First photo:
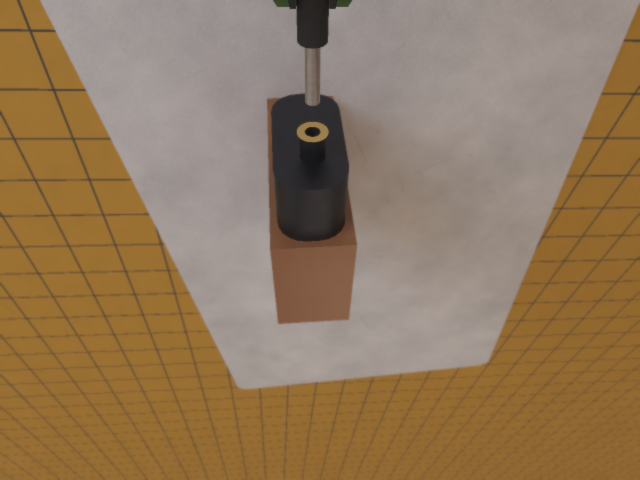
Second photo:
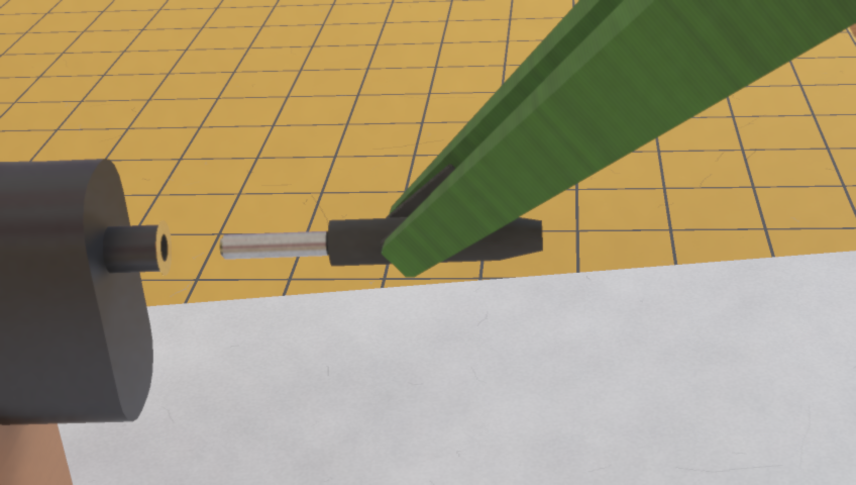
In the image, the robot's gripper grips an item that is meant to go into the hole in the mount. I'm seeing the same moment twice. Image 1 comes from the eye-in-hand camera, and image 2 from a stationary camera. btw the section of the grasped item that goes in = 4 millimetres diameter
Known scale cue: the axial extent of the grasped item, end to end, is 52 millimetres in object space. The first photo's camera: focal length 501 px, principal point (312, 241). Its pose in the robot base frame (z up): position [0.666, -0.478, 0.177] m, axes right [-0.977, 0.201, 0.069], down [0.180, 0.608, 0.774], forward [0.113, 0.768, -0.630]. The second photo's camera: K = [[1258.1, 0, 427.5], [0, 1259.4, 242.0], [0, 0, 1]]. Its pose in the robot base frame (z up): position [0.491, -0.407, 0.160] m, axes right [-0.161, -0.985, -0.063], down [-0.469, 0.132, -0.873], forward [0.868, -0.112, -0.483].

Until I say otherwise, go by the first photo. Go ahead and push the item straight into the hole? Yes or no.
Yes. It's lined up and straight, so push it straight in.
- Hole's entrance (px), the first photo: (312, 131)
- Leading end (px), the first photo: (312, 103)
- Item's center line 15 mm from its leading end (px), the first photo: (312, 51)
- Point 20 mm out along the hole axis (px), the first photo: (312, 68)
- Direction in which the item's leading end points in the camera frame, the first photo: [0.00, 0.63, 0.78]
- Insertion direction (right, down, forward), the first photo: [0.00, 0.63, 0.78]
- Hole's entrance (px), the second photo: (164, 247)
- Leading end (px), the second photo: (221, 247)
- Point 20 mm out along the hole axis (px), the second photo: (285, 243)
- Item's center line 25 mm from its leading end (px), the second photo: (374, 241)
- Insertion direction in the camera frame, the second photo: [-1.00, 0.04, 0.07]
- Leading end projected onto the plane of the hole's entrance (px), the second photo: (164, 249)
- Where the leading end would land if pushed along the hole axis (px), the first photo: (312, 131)
